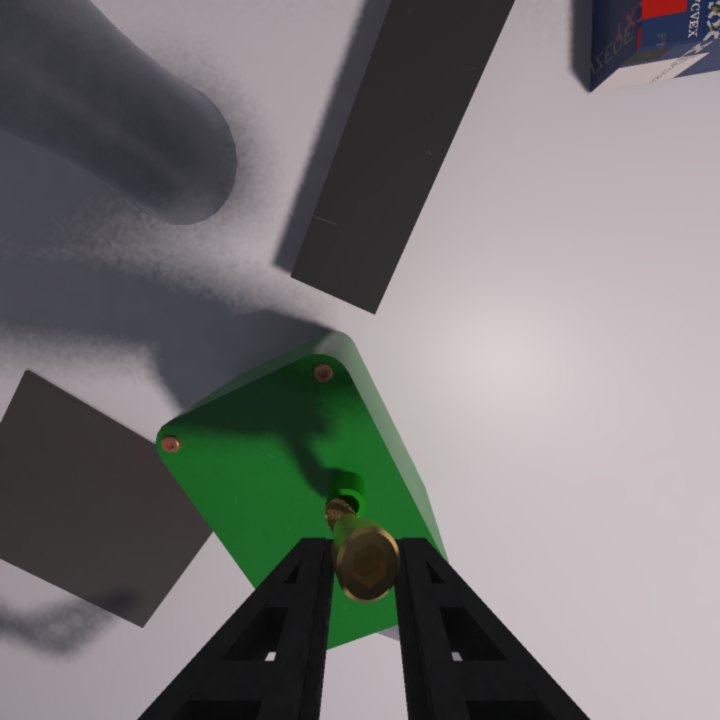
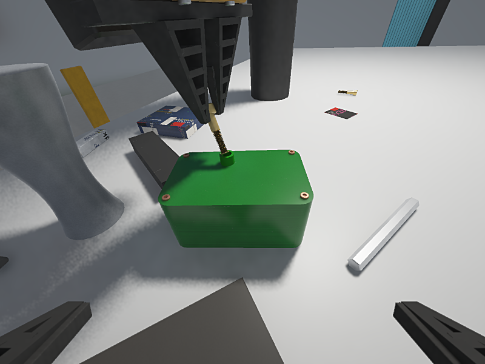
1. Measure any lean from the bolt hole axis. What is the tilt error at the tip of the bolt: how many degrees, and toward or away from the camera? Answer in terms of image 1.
30° away from the camera
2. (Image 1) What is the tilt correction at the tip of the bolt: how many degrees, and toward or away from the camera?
30° toward the camera
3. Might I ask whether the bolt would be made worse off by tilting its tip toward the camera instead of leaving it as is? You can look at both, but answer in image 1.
No
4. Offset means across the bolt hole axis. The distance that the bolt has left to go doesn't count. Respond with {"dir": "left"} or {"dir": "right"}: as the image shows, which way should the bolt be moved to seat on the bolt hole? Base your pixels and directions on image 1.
{"dir": "right"}
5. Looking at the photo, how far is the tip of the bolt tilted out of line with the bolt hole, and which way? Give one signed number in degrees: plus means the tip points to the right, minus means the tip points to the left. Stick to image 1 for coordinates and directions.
-10°
